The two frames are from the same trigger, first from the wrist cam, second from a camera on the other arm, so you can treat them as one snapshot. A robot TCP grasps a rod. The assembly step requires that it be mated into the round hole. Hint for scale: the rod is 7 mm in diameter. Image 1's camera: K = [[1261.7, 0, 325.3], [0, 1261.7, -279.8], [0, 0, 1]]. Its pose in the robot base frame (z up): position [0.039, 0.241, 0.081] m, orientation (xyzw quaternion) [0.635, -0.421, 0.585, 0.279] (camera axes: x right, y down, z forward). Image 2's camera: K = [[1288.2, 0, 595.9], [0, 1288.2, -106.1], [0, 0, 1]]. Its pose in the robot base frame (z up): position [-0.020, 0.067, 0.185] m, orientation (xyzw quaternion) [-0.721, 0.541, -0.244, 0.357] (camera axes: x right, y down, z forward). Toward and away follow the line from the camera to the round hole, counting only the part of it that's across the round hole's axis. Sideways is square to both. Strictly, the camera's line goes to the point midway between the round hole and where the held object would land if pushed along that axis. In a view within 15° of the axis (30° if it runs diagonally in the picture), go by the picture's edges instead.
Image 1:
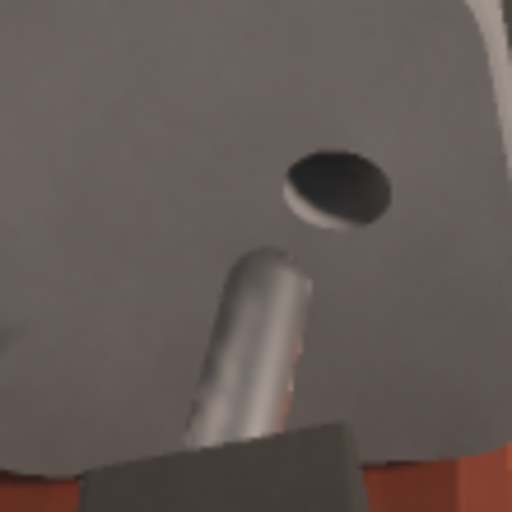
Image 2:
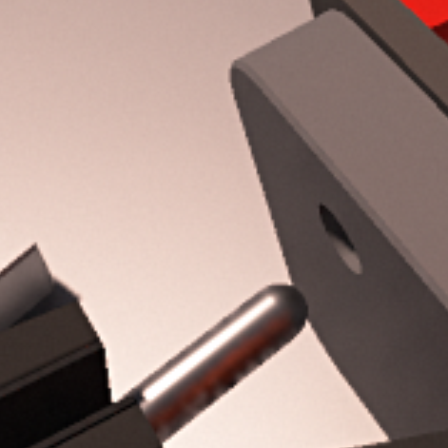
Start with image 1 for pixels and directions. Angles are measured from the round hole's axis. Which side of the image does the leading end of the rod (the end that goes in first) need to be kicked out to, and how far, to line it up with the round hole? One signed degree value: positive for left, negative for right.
4°
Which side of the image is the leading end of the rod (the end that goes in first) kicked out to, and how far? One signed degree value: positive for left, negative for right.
-4°
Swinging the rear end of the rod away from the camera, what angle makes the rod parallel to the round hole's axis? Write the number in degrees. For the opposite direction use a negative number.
-4
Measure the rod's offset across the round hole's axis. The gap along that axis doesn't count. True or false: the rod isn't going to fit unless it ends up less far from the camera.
True
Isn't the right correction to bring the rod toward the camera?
Yes
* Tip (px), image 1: (274,257)
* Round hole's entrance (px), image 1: (337,190)
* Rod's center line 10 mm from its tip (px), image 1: (249,370)
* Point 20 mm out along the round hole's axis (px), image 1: (316,405)
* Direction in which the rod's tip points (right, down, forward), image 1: [0.16, -0.51, 0.85]
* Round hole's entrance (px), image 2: (339,239)
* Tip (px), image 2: (301,294)
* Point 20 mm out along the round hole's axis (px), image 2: (184,337)
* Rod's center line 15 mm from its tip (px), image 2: (192,381)
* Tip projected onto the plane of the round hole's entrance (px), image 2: (347,265)
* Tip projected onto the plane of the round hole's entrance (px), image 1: (283,197)
